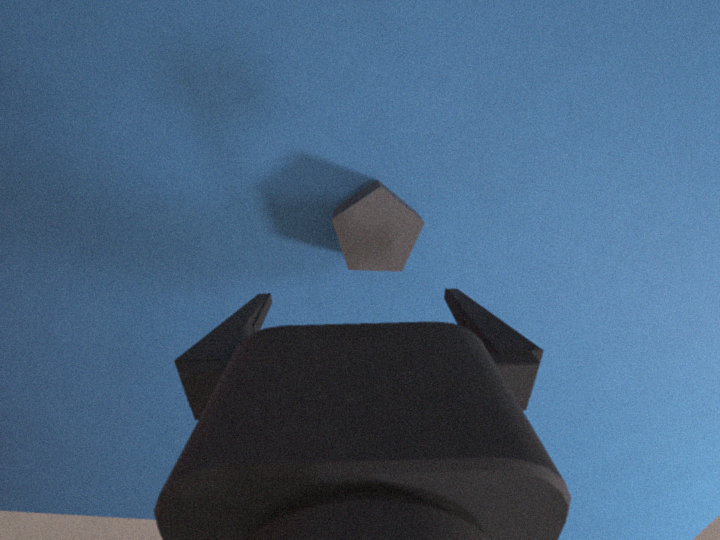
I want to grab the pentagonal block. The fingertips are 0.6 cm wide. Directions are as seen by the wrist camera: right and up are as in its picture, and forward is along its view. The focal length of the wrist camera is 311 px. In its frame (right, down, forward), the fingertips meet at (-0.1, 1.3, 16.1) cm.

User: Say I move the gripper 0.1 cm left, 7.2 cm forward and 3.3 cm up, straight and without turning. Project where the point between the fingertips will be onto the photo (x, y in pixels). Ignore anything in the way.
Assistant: (356, 243)

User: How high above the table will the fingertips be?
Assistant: 5.2 cm

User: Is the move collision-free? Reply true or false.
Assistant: true

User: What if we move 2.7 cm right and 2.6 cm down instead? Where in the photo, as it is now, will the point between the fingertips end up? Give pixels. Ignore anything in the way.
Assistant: (411, 345)

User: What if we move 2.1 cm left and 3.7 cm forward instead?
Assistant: (325, 290)

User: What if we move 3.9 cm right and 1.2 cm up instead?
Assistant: (433, 271)

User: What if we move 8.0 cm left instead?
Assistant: (202, 295)

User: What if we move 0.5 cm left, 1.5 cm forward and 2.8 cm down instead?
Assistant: (348, 342)

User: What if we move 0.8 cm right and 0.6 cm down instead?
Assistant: (374, 306)

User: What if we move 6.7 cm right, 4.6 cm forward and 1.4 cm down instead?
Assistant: (459, 311)

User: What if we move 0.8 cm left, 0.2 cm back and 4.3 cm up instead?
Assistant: (342, 211)
